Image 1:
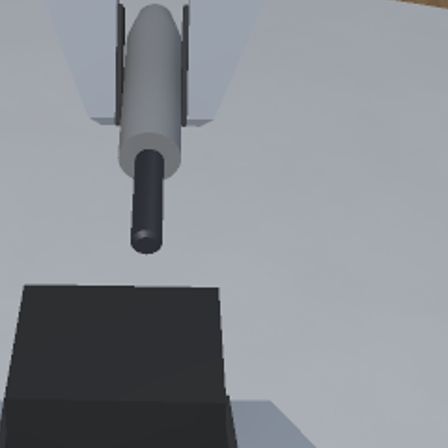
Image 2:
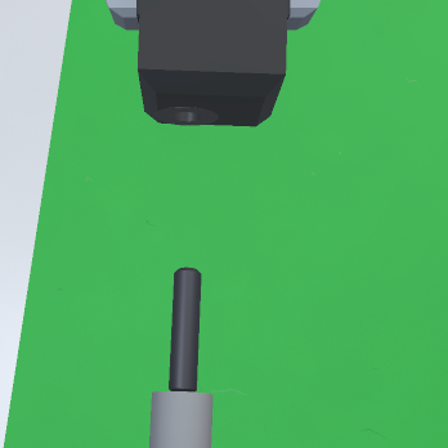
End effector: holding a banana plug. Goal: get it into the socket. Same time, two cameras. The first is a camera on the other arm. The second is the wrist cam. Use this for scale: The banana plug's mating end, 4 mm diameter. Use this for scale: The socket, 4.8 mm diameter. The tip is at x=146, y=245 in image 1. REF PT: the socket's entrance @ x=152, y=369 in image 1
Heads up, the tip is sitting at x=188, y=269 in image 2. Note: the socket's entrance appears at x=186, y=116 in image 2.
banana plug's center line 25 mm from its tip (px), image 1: x=150, y=128
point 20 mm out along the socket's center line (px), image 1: x=153, y=263
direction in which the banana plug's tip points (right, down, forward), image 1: [-0.04, 0.61, -0.79]
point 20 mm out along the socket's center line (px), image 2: x=181, y=250
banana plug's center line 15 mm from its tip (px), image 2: x=183, y=372
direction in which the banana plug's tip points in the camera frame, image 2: [0.04, -0.98, 0.20]
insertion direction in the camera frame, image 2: [0.03, -1.00, 0.07]
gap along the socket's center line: 0.023 m
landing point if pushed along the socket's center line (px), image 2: x=193, y=115
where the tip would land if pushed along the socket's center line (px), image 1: x=143, y=364
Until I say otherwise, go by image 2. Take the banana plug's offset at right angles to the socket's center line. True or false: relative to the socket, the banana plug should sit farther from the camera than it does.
True
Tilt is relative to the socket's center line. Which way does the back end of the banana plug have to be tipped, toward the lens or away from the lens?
Away from the lens
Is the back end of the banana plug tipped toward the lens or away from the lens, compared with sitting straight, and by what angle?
Toward the lens, 7°
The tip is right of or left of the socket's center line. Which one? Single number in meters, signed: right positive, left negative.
0.001
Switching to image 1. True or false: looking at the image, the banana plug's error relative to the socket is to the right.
False
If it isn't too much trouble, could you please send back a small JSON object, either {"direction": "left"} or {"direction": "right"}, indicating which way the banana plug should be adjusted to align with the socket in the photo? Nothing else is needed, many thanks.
{"direction": "right"}
